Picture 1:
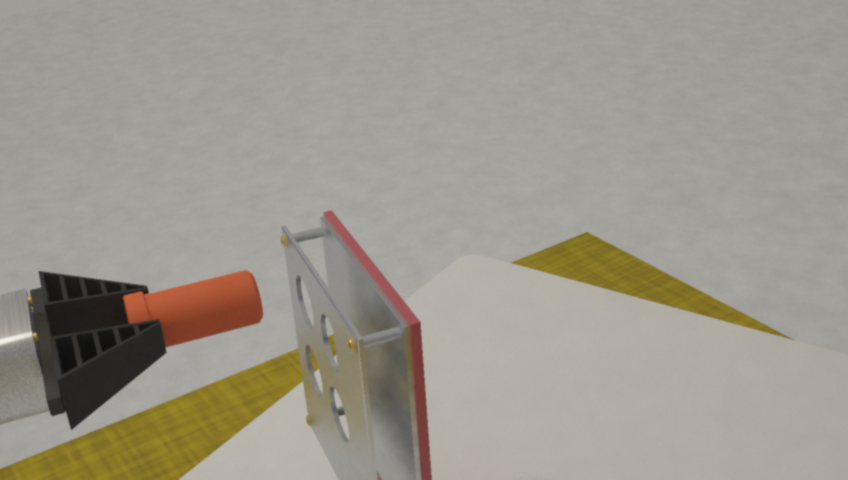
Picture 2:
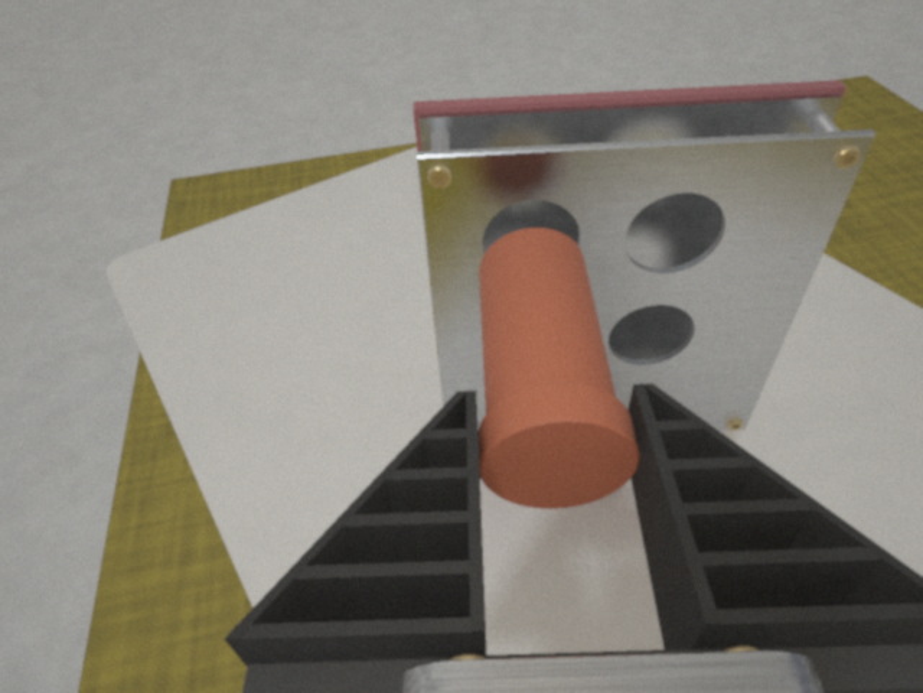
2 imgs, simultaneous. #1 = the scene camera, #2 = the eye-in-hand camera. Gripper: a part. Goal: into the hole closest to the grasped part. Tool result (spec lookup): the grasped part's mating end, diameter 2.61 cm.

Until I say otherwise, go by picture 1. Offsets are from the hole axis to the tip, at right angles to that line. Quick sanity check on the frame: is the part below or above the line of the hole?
Above
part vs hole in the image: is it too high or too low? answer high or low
high
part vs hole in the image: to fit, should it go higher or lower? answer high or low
low
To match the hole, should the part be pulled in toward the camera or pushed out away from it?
Pushed out
